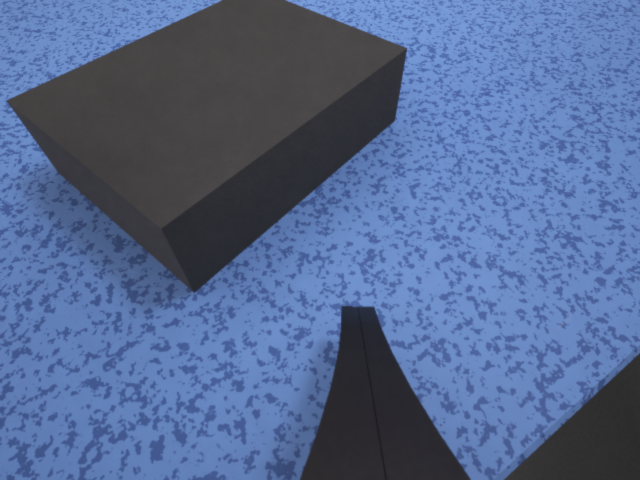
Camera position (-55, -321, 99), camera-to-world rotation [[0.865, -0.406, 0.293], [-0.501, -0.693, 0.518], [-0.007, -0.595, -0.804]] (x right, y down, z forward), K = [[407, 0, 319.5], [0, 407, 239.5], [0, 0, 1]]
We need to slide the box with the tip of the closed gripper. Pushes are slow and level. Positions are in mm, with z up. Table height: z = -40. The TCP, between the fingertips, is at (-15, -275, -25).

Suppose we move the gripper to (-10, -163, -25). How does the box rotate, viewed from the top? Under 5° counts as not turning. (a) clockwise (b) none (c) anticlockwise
b
